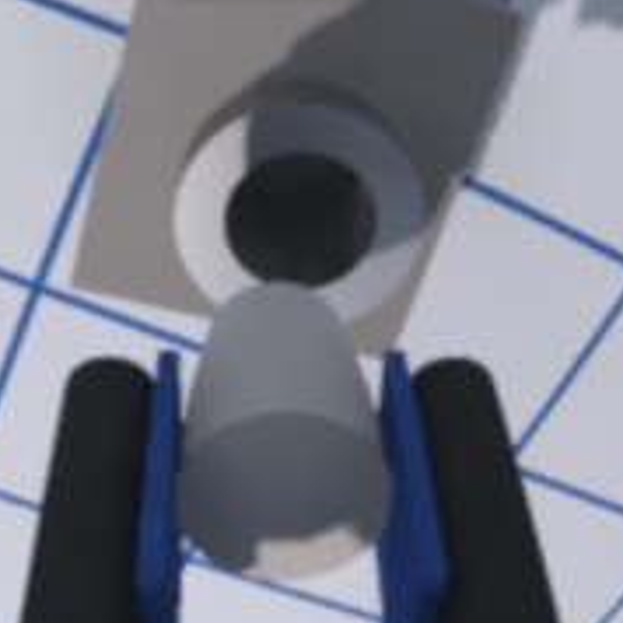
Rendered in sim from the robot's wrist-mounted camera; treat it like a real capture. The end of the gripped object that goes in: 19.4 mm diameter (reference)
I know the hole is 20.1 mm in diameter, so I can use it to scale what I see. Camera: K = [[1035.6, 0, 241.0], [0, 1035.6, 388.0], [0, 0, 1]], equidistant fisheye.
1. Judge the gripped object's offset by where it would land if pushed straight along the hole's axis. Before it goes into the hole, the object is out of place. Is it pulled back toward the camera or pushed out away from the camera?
Pushed out

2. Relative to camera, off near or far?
Far

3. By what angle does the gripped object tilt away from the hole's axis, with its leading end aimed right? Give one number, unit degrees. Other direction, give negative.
0

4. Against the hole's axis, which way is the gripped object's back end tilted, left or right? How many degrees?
0 deg

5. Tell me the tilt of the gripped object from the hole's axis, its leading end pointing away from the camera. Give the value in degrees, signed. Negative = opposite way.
0

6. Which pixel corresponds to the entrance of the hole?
[300, 223]

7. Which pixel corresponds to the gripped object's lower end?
[275, 343]

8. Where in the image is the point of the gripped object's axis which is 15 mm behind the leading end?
[279, 419]

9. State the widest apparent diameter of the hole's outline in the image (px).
154

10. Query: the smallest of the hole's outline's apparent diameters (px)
138

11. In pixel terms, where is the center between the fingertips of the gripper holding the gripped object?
[279, 426]

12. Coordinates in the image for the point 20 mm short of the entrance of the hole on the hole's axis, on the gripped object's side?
[309, 297]

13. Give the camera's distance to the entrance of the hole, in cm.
13.5 cm

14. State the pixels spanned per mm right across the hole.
7.7

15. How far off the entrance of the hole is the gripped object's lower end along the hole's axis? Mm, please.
21.0 mm

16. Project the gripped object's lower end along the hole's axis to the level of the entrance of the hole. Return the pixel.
[271, 260]

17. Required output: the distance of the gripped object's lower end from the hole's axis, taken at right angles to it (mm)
6.6
